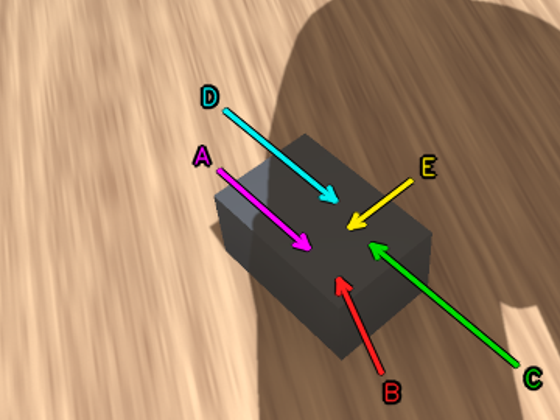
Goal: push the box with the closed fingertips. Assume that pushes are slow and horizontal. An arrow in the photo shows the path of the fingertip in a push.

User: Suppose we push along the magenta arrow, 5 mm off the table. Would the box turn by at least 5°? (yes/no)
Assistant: no
